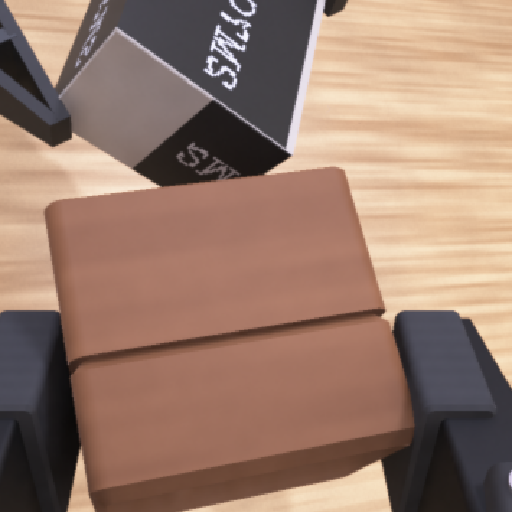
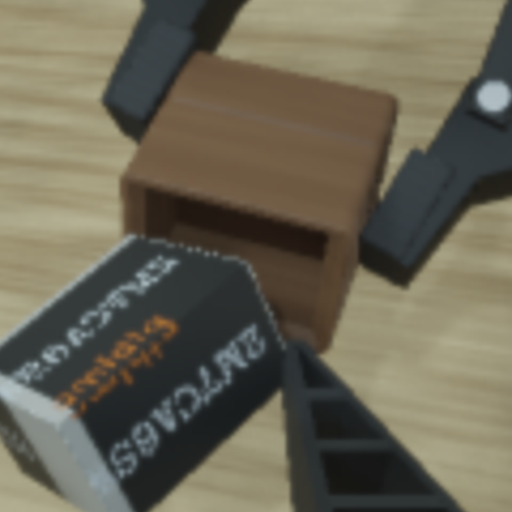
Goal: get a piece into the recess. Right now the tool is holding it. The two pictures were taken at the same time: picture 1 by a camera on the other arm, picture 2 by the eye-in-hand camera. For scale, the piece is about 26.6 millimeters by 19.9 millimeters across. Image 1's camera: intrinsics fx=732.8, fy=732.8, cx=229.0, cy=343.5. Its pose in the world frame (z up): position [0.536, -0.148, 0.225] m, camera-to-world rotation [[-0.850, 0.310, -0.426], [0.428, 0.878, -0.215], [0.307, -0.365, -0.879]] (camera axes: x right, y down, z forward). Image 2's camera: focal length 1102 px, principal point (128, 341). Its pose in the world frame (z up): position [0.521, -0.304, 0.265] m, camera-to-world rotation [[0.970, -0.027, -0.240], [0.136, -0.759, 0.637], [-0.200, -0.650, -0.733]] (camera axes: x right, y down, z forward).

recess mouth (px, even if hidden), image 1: (190, 238)
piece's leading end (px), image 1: (166, 135)
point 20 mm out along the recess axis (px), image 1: (162, 110)
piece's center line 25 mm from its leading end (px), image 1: (206, 4)
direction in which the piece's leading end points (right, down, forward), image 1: [-0.20, 0.88, -0.43]
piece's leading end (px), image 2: (212, 301)
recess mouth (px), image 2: (227, 268)
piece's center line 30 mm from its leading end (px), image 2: (61, 432)
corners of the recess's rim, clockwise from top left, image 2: (141, 194), (325, 242), (309, 338), (142, 291)
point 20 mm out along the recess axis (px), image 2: (185, 362)
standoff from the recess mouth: 12.2 mm
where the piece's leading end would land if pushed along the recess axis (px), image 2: (237, 245)
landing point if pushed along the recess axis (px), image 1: (184, 219)

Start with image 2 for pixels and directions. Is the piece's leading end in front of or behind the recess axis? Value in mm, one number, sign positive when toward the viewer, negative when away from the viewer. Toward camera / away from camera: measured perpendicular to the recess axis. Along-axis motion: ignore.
+5.8

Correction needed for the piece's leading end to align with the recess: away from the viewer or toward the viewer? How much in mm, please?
away, 5.8 mm

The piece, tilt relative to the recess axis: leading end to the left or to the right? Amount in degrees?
right, 22°

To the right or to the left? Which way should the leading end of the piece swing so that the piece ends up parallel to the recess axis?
left

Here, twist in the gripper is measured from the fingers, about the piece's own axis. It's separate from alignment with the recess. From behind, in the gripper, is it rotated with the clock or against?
against

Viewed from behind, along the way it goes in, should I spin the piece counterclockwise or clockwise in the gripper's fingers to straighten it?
clockwise

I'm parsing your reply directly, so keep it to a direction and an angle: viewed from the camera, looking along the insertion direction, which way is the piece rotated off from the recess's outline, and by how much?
counterclockwise 30°

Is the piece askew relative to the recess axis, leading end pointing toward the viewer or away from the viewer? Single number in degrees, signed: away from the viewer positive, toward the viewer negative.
-12

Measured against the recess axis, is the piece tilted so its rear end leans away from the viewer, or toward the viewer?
away
